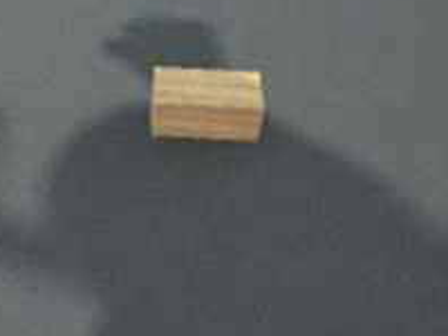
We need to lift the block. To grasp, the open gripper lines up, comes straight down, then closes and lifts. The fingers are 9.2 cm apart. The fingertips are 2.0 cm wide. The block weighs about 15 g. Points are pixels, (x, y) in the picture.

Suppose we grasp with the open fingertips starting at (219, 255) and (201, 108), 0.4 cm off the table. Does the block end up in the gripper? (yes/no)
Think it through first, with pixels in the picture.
Way in: a finger hits the block at (185, 80).
Answer: no
